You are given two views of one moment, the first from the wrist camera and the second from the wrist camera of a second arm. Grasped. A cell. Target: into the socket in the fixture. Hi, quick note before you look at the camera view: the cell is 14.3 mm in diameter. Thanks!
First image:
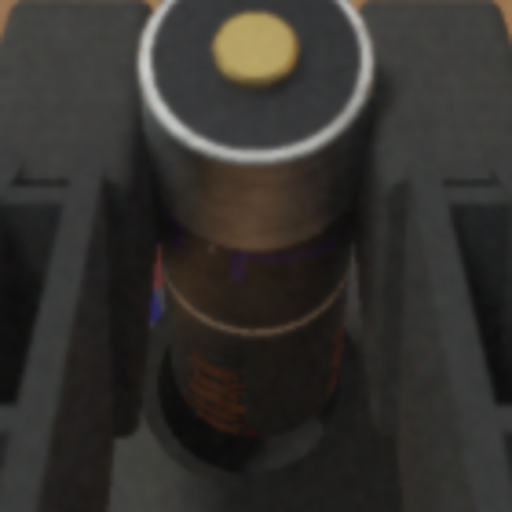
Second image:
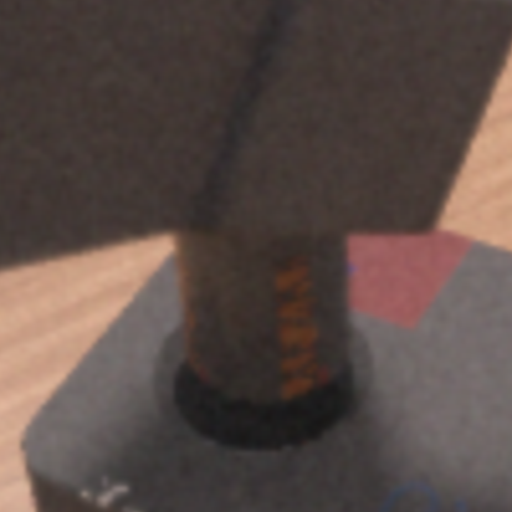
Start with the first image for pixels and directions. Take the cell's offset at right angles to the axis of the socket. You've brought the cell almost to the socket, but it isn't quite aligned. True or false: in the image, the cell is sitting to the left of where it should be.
False
